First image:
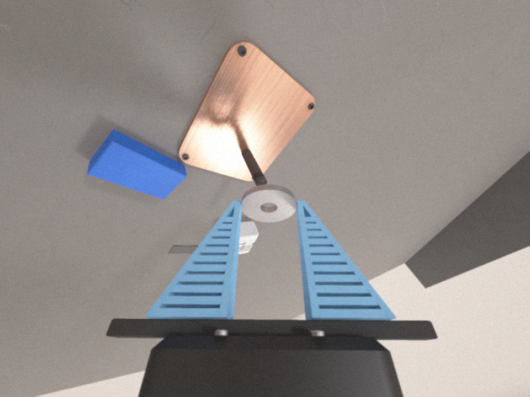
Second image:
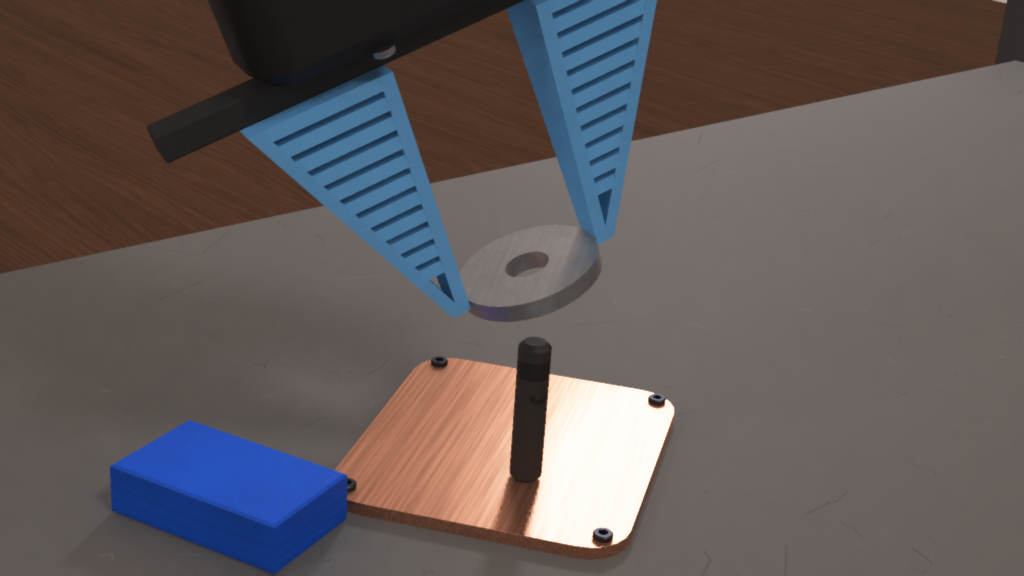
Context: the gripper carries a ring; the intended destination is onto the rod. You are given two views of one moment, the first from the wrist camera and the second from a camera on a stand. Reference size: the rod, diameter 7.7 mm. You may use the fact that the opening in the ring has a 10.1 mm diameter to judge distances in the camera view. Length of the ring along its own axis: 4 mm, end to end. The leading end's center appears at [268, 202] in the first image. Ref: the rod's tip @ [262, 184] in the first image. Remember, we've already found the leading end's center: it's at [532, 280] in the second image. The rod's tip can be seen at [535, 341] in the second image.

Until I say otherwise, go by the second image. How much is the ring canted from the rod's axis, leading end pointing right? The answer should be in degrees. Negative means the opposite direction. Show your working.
Leading end at [532, 280]
10 mm back along its center line: [519, 242]
If it were straight, that would be at [535, 238]
The difference has a component of 15.0 px left
At about 4.54 px/mm, that's 15.0 / 4.54 = 3.3 mm
Its back end leans asin(3.3 / 10) = 19° that way, so its leading end points right
Answer: 19
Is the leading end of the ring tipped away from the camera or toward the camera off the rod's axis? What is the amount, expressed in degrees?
away, 10°
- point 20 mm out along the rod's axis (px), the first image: [274, 208]
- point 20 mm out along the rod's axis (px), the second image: [541, 259]
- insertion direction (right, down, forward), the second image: [-0.06, 0.92, 0.38]
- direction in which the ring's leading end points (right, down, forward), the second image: [0.28, 0.82, 0.50]
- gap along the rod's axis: 14.9 mm
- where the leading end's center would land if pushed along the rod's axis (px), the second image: [527, 340]
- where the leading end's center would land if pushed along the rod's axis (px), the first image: [260, 184]
